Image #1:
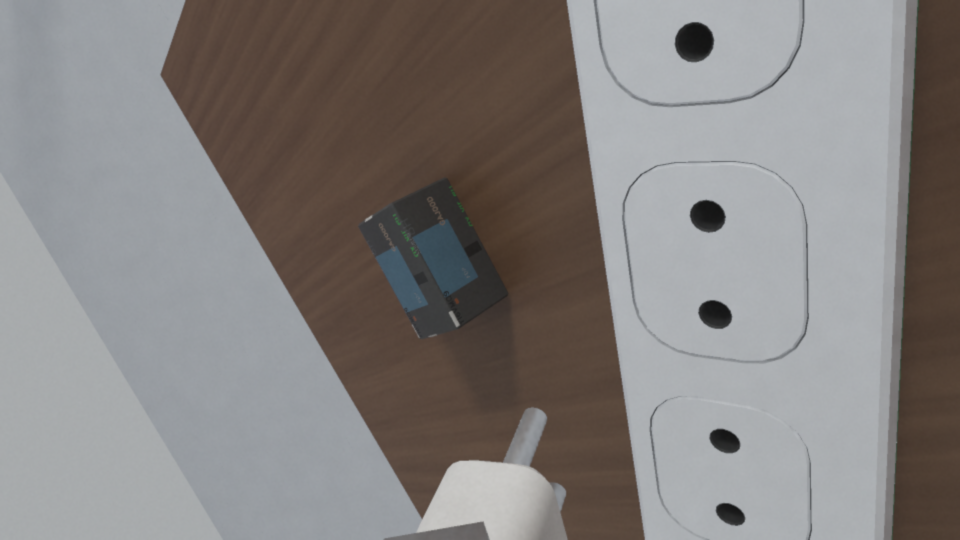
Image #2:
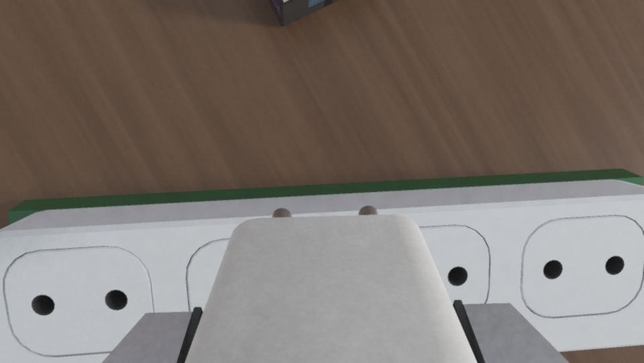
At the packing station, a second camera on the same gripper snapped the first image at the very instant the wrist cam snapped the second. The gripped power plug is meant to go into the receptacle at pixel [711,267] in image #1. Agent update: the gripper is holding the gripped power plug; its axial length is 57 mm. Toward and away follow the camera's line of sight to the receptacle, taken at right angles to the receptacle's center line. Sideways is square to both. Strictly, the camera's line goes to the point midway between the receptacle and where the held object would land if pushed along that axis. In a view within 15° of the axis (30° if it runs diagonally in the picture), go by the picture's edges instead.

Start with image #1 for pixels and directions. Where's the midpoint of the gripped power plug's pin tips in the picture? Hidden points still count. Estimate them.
[546, 452]
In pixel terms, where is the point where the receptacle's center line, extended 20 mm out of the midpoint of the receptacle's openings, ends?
[673, 325]
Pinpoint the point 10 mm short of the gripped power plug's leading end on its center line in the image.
[531, 494]
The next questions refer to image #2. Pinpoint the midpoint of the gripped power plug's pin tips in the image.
[325, 214]
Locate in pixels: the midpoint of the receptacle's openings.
[425, 278]
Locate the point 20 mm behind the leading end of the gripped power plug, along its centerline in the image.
[326, 263]
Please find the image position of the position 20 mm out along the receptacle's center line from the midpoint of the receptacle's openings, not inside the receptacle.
[450, 310]
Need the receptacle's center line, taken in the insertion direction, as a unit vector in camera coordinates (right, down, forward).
[-0.09, -0.18, 0.98]
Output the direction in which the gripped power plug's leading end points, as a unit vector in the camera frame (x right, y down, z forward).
[-0.01, -0.37, 0.93]
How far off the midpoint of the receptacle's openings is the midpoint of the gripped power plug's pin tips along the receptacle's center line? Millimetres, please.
22.6 mm
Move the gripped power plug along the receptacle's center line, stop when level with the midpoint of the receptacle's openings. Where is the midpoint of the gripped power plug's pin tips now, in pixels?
[317, 193]
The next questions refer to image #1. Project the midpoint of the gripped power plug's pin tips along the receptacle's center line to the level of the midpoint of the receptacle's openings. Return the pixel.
[595, 385]
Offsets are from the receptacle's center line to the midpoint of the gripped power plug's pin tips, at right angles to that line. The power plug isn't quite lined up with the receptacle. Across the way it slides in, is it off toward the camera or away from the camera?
away
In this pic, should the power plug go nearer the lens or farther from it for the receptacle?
Nearer
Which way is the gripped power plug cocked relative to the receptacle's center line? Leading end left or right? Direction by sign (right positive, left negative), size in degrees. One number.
-12
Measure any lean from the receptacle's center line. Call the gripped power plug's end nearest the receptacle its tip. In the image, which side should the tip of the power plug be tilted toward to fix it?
Right
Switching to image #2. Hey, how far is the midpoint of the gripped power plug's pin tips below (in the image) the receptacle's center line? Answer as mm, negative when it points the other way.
-25.2
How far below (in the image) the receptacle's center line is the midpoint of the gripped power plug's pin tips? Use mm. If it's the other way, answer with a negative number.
-25.2
